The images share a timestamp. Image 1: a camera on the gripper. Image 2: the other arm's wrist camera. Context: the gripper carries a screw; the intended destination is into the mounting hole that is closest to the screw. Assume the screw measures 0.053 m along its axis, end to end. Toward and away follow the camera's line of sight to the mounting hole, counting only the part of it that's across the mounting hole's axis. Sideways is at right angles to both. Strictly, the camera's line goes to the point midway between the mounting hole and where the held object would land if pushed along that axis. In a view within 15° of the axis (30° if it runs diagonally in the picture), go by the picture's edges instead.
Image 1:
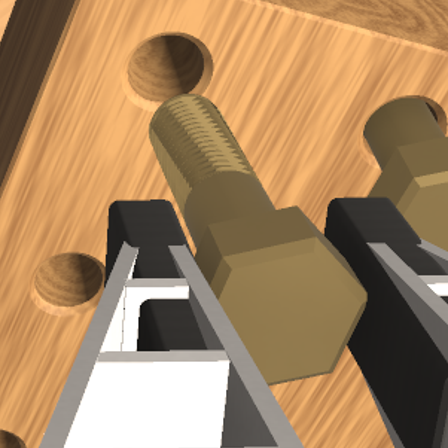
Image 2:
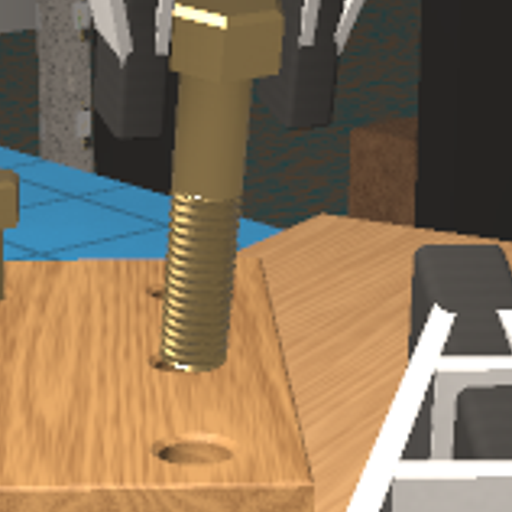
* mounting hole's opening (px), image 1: [167, 73]
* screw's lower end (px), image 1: [185, 127]
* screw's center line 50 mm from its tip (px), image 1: [273, 305]
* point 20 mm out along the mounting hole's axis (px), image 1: [192, 150]
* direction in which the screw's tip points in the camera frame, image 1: [0.00, -0.46, 0.89]
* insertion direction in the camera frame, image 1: [-0.02, -0.62, 0.78]
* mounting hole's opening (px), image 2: [194, 448]
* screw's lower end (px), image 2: [192, 356]
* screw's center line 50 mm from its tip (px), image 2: [220, 21]
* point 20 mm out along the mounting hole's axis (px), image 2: [194, 316]
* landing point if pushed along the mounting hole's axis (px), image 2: [193, 448]
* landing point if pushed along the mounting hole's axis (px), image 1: [168, 74]
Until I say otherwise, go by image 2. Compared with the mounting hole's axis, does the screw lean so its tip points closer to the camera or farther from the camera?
farther
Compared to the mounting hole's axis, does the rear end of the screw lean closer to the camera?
yes
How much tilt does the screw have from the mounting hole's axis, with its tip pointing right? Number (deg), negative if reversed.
-4
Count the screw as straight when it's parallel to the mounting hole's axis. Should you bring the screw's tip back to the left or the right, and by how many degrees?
The right, 4°
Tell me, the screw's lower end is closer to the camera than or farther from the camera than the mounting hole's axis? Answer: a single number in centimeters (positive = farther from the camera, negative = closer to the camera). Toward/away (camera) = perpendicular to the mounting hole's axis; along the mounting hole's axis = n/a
+0.02
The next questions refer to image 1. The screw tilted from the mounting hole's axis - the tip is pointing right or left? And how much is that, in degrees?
left, 3 deg
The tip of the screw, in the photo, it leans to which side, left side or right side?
left
